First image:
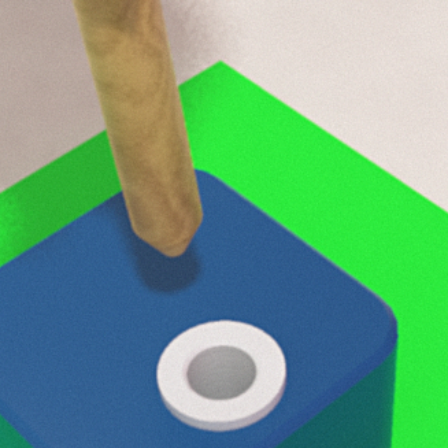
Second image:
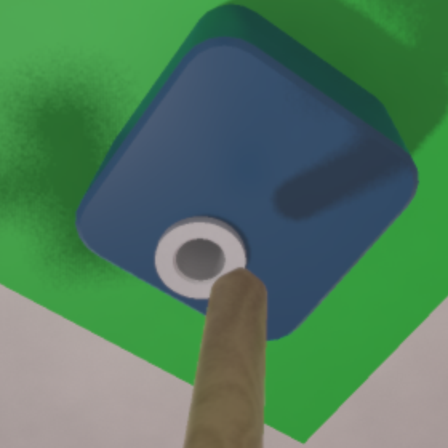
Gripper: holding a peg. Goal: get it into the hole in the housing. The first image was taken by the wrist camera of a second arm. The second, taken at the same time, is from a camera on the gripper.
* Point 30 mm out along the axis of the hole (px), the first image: (207, 258)
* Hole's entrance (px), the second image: (200, 261)
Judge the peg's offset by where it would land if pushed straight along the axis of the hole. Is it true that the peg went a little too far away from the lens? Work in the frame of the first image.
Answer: Yes
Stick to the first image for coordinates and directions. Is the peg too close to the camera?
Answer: No.
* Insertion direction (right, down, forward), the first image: [0.04, 0.60, 0.80]
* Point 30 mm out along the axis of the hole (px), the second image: (187, 344)
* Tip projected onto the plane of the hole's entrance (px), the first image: (184, 317)
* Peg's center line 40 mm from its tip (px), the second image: (226, 417)
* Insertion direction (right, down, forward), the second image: [-0.03, -0.33, 0.94]
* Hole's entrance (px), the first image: (221, 369)
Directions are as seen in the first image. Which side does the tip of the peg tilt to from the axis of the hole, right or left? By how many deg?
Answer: Right, 3°
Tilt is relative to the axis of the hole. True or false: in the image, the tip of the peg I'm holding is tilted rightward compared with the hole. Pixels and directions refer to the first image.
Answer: True
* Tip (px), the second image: (240, 275)
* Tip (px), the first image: (173, 247)
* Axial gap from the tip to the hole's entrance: 19 mm
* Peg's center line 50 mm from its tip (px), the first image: (120, 14)
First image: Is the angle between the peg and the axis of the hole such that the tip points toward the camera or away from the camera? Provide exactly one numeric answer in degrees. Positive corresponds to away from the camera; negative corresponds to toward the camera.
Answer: 1
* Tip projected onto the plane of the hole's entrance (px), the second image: (242, 228)
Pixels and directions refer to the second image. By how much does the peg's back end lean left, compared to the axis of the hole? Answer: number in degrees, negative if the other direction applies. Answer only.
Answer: 2
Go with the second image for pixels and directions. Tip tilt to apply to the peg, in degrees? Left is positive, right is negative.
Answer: +2°
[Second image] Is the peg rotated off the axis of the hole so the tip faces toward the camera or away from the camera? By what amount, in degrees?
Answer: Away, 2°
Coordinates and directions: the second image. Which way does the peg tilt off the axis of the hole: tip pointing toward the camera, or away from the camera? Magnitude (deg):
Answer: Away, 2°
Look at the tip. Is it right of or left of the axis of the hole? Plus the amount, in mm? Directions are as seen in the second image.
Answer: Right, 10 mm
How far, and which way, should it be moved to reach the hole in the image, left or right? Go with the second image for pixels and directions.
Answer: 10 mm left
